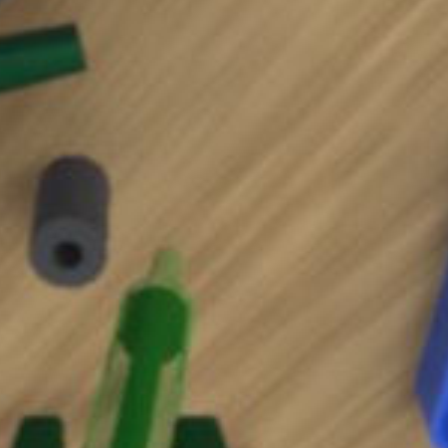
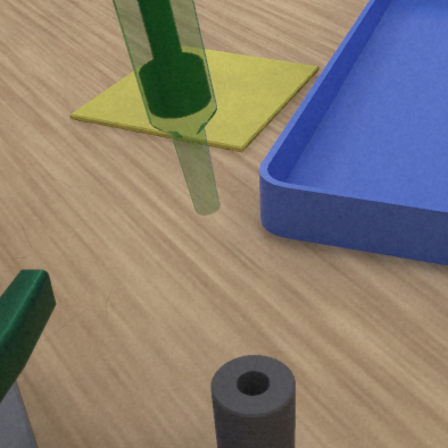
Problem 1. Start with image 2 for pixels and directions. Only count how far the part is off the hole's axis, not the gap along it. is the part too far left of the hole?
yes

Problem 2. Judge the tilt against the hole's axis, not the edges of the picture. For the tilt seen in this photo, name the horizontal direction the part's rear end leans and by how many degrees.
Left, 7.6°

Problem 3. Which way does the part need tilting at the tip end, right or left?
Left

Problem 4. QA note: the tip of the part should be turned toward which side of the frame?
Left

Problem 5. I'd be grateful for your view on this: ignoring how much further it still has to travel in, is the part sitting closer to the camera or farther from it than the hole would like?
farther

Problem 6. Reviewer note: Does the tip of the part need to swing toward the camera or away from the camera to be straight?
The tip needs to swing 4.0° toward the camera.

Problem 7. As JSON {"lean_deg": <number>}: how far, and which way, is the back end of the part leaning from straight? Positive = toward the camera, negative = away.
{"lean_deg": 4.0}

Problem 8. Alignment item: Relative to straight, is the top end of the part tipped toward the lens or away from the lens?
The top end is tipped 4.0° toward the lens.
